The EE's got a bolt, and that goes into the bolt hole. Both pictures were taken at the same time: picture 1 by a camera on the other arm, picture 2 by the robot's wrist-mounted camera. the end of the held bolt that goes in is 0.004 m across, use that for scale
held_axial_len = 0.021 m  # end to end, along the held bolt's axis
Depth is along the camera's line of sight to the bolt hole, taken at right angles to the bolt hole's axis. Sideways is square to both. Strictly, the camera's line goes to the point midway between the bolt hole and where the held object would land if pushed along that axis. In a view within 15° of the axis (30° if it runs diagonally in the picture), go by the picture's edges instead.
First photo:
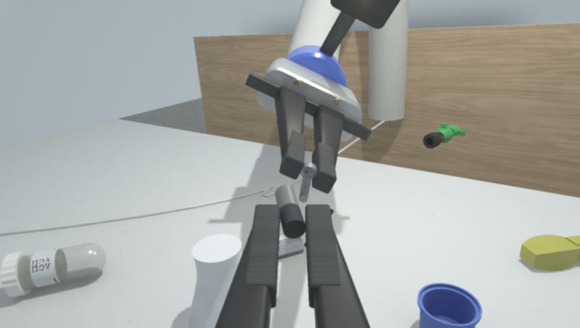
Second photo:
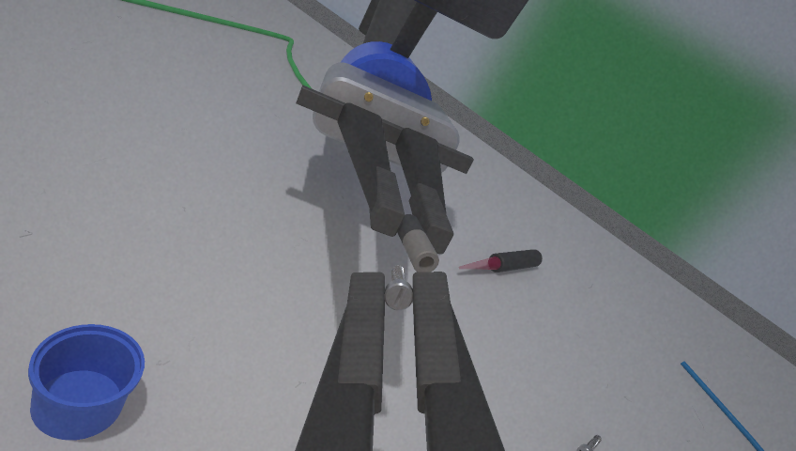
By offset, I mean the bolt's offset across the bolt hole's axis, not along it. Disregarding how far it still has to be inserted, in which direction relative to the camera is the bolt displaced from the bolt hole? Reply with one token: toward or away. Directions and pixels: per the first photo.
away

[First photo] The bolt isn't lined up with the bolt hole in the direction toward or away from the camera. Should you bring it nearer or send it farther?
Nearer

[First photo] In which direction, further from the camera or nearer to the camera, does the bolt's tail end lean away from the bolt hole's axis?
Nearer

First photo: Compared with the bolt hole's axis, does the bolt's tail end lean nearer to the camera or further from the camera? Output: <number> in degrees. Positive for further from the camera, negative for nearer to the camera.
-5

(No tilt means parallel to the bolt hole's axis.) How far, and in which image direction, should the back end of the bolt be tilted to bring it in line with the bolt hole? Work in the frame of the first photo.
20° to the left
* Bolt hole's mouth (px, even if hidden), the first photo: [284, 193]
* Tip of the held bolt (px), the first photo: [303, 199]
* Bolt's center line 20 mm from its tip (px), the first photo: [308, 169]
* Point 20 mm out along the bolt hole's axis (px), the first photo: [278, 169]
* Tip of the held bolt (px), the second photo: [397, 271]
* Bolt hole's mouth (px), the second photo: [426, 263]
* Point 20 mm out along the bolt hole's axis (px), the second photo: [447, 303]
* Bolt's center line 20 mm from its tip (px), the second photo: [398, 295]
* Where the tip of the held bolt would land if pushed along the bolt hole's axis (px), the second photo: [397, 269]
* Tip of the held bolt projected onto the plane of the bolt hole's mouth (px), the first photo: [303, 200]

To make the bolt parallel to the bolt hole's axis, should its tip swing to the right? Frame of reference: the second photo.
No

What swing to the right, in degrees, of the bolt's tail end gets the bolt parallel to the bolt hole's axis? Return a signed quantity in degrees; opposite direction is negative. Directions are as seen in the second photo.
6
